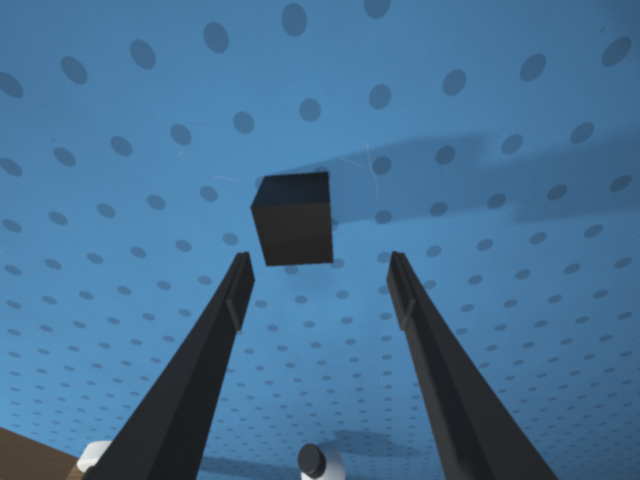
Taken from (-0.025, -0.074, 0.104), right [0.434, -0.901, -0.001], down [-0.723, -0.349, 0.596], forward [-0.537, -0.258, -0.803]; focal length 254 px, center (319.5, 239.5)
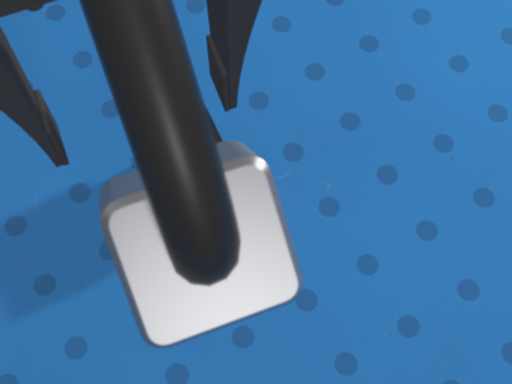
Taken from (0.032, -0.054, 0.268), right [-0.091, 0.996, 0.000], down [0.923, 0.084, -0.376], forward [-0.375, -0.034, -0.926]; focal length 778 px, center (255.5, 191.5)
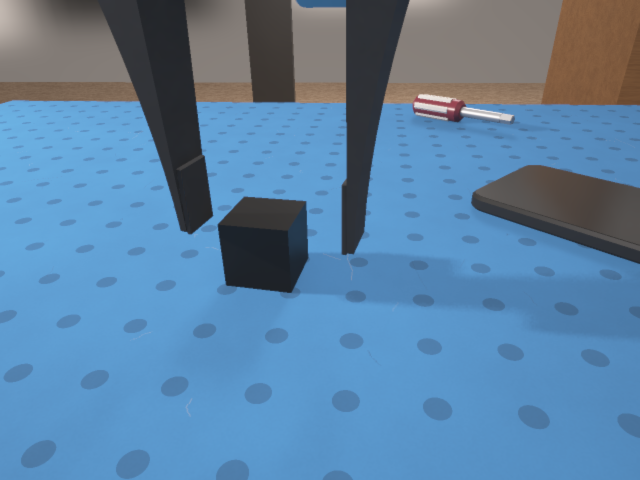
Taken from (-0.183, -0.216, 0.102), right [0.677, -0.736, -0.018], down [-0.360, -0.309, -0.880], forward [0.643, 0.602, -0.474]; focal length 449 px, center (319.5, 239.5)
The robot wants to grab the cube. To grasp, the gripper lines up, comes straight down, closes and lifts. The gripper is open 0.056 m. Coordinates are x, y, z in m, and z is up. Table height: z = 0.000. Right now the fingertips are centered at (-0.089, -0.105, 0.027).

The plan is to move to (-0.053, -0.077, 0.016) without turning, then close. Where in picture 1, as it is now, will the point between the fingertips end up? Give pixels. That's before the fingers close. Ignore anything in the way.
(293, 146)

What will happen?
The fingers miss it, and close on air.
